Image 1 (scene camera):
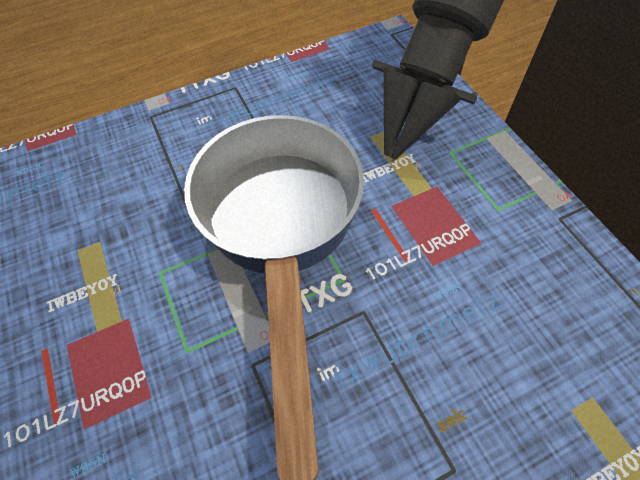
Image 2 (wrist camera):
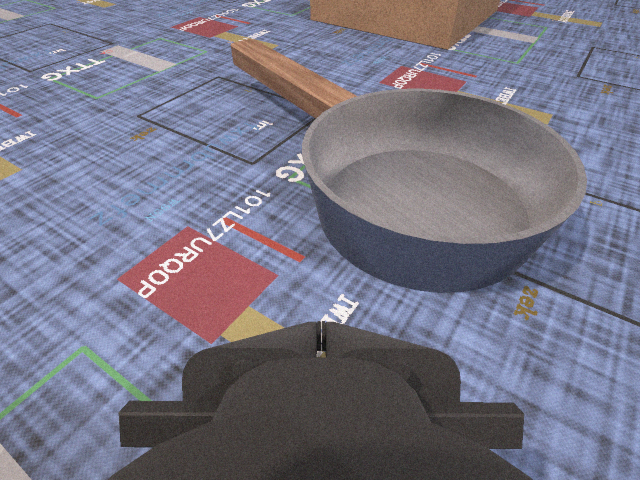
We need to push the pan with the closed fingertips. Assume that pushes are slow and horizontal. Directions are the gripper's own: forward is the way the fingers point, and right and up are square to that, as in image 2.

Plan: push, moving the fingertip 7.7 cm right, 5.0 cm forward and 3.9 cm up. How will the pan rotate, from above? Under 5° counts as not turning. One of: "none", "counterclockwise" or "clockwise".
counterclockwise

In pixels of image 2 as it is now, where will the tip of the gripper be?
(472, 221)

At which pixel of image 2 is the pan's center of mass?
(411, 178)
